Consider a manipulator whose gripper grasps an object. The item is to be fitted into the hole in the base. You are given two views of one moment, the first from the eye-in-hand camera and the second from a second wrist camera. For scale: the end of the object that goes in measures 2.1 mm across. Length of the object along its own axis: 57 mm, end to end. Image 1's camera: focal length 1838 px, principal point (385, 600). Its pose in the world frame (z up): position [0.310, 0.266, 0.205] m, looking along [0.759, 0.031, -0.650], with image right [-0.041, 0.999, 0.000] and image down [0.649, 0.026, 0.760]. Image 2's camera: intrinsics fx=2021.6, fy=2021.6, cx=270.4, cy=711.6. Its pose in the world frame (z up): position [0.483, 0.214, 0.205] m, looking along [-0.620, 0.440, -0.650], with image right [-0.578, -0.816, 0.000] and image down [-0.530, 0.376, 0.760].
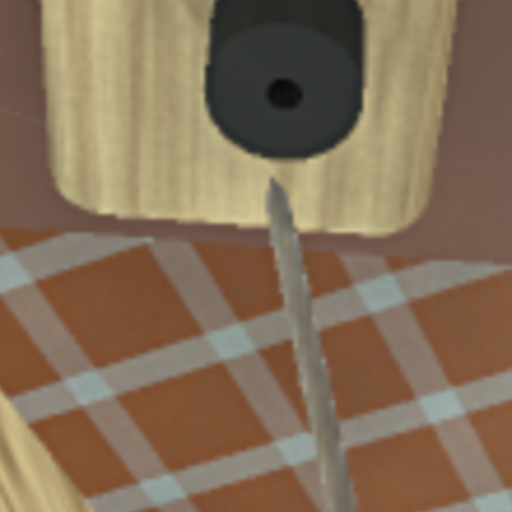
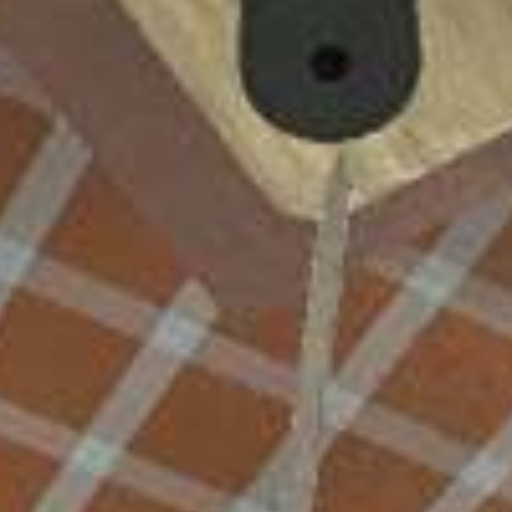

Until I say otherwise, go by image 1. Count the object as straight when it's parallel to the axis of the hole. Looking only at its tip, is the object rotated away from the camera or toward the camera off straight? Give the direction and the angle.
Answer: Away from the camera, 3°
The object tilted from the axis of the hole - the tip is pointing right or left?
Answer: Left
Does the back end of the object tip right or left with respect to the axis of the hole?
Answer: Right
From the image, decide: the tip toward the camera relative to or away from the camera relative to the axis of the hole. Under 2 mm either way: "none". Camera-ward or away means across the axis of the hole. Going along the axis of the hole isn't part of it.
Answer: none
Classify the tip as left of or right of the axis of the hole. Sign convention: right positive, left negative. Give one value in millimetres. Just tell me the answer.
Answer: -1
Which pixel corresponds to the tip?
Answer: (271, 178)
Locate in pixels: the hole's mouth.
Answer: (284, 94)
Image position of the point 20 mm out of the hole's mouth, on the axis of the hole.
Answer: (275, 233)
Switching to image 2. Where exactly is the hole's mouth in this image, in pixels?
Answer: (330, 64)
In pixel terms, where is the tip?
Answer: (341, 156)
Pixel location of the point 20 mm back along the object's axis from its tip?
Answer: (316, 352)
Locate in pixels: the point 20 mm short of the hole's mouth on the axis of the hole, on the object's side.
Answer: (335, 215)
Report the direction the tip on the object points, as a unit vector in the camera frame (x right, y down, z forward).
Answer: [0.11, -0.83, 0.54]
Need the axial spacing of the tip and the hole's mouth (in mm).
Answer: 13 mm
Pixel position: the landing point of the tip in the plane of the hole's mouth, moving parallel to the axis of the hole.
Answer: (337, 62)
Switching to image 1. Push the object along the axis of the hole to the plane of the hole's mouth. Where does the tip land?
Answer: (277, 92)
